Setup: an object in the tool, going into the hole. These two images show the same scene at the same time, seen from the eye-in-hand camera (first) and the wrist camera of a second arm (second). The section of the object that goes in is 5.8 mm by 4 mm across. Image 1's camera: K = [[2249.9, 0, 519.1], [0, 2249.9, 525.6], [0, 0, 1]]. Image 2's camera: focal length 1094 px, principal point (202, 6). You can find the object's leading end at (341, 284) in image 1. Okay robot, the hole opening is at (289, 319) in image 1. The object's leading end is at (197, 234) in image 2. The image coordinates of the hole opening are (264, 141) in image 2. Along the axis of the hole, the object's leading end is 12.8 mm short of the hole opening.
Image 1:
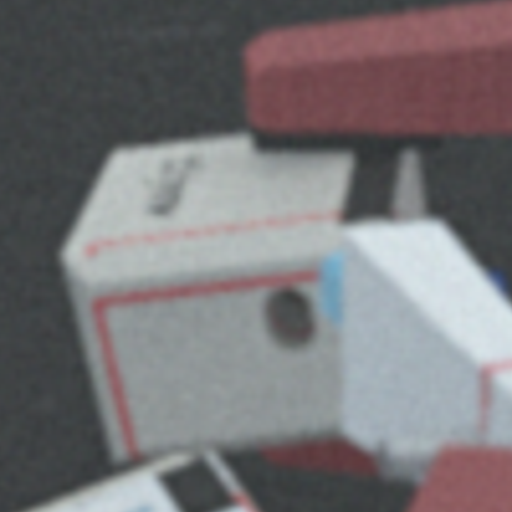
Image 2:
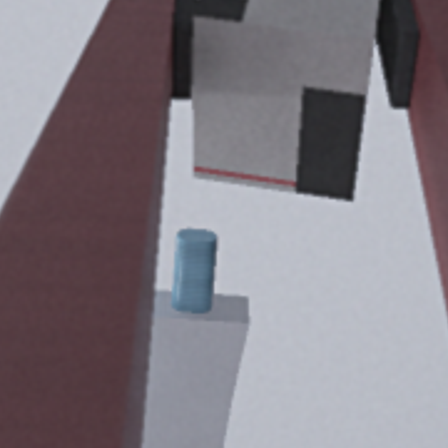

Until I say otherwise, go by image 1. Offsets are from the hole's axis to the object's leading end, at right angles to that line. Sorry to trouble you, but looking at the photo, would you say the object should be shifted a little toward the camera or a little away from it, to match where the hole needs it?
away

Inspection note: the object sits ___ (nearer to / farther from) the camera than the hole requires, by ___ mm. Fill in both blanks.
Nearer to, 9.8 mm

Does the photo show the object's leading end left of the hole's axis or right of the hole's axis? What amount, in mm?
Right, 3.5 mm

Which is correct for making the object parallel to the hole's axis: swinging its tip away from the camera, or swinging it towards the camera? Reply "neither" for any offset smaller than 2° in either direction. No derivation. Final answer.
Towards

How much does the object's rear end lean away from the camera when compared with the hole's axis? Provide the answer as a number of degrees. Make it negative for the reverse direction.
-9

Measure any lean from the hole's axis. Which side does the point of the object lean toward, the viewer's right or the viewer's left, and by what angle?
The viewer's left, 23°

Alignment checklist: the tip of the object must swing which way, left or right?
right

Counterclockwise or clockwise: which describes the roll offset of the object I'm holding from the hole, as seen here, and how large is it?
Clockwise, 11°.
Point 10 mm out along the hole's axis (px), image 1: (277, 368)
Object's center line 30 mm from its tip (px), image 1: (492, 421)
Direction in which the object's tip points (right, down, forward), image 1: [-0.41, -0.40, 0.82]
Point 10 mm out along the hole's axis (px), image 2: (262, 192)
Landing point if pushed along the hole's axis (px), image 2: (196, 170)
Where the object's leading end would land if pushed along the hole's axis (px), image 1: (353, 225)

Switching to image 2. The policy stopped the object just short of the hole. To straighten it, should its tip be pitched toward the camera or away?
Its tip should be pitched toward the camera.

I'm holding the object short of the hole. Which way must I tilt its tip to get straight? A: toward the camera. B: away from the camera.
A
